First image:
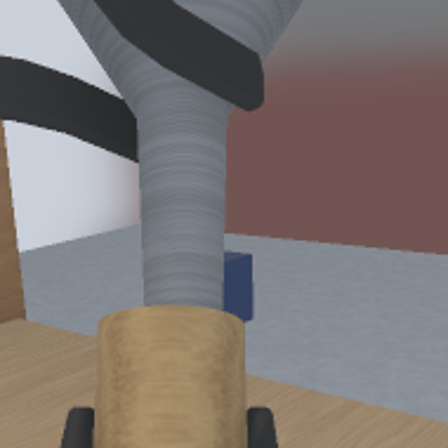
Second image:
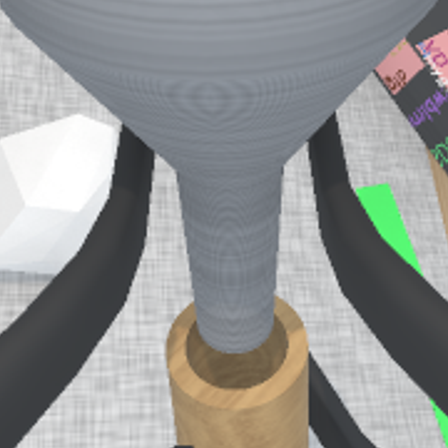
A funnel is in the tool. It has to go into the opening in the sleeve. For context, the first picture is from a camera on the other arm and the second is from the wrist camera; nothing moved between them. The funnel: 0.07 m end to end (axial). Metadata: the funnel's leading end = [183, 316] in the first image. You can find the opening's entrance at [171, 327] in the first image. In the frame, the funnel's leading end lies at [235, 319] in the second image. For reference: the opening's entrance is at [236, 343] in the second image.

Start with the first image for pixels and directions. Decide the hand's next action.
Tilt the funnel's tail end 2 degrees away from the viewer, pivoting on its leading end. Shift the funnel 1.7 mm to the left and 1.7 mm toward the viewer. Then push it straight in.
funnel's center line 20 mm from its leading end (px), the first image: [182, 187]
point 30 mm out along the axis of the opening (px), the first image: [172, 136]
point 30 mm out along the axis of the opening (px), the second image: [226, 183]
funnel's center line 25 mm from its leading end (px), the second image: [230, 193]
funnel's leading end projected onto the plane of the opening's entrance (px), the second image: [236, 329]
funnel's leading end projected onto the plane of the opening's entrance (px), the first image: [183, 330]
